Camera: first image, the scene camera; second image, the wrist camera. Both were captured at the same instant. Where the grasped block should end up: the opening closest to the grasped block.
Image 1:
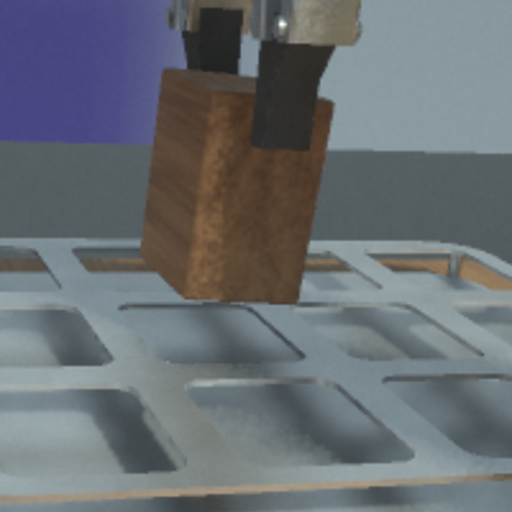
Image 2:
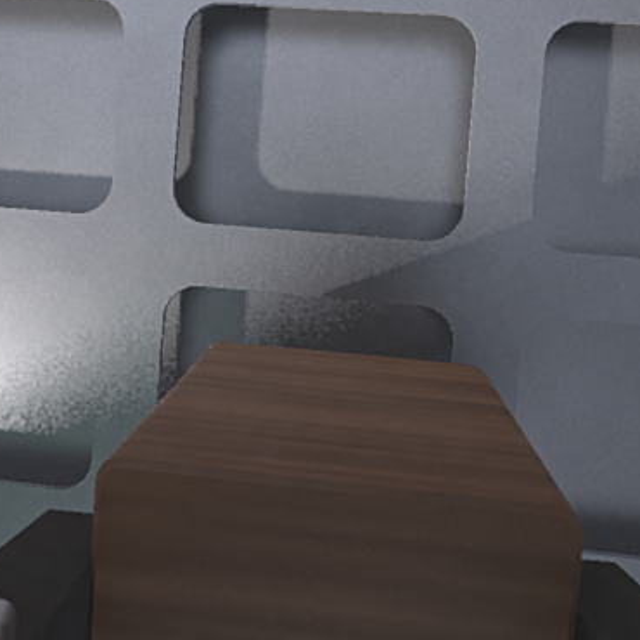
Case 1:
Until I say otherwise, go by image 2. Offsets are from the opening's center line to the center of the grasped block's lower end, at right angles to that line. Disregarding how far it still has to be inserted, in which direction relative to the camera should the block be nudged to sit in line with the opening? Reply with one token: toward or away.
toward

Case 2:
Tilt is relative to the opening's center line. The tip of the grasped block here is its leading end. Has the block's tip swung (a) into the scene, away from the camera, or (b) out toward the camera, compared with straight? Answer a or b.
b

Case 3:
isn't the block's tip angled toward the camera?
yes

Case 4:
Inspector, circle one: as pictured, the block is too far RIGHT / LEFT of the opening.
Right

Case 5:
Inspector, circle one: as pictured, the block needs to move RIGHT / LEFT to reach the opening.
Left

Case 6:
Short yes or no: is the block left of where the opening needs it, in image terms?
No
